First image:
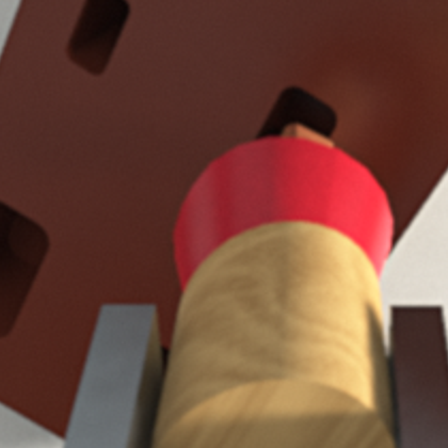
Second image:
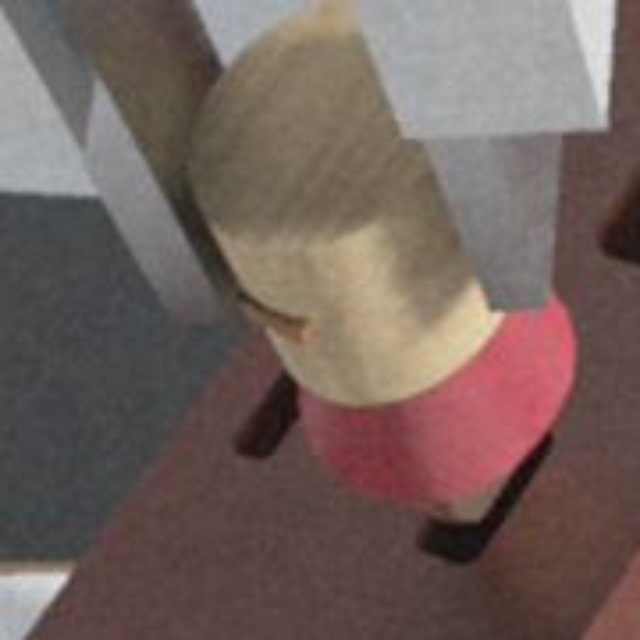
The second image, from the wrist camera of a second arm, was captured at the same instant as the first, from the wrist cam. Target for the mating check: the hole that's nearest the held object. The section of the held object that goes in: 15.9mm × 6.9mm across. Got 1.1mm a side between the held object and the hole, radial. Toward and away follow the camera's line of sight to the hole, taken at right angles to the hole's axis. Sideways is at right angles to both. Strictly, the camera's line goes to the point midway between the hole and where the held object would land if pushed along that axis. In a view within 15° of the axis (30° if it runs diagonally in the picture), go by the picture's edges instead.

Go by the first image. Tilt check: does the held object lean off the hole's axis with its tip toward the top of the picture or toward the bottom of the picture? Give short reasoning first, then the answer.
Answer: Tip at (286, 152)
50 mm back along its center line: (275, 372)
If it were straight, that would be at (169, 321)
The difference has a component of 46.6 px toward the bottom of the picture
At about 8.2 px/mm, that's 46.6 / 8.2 = 5.7 mm
Its rear end leans asin(5.7 / 50) = 7° that way, so its tip points toward the top of the picture
Answer: Up
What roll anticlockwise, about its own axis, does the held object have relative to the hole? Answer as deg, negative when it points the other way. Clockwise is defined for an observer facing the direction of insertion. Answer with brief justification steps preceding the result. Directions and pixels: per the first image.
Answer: Across its tip, its midline runs from (275, 147) to (297, 158)
Matched to the hole, that would run from (275, 147) to (297, 158)
So it's rolled about 0°
Answer: 0
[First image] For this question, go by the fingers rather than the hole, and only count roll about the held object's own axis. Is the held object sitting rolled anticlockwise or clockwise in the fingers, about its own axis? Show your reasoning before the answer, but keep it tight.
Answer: Across its tip, its midline runs from (275, 147) to (297, 158)
Square in the fingers, that would run from (274, 152) to (299, 152)
So it's rolled about 29° clockwise
Answer: Clockwise
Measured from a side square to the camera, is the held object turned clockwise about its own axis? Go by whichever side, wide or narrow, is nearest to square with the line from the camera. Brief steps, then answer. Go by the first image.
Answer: Across its tip, its midline runs from (275, 147) to (297, 158)
Square to the camera, that would run from (274, 151) to (299, 153)
So it's rolled about 25° clockwise
Answer: Yes
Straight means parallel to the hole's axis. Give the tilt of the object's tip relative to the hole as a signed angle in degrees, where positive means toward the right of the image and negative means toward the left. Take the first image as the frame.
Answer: -12°
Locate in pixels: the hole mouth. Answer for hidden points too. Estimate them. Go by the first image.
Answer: (286, 148)
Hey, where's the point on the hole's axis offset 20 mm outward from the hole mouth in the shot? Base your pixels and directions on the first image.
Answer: (247, 203)
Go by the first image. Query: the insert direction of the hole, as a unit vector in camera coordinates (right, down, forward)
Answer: [0.22, -0.51, 0.83]
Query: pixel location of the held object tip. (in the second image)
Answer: (484, 486)
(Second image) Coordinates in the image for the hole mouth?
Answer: (484, 489)
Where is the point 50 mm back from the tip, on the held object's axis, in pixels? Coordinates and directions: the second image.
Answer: (373, 228)
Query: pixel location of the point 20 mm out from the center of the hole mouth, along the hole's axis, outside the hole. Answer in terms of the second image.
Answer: (405, 381)
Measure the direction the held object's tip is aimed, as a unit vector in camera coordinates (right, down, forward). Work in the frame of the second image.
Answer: [0.18, 0.49, 0.85]
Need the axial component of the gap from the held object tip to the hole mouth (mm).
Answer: 0.9 mm
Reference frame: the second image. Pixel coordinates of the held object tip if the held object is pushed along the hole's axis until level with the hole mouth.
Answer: (487, 491)
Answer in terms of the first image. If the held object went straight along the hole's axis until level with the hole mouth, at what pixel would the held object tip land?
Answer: (288, 150)
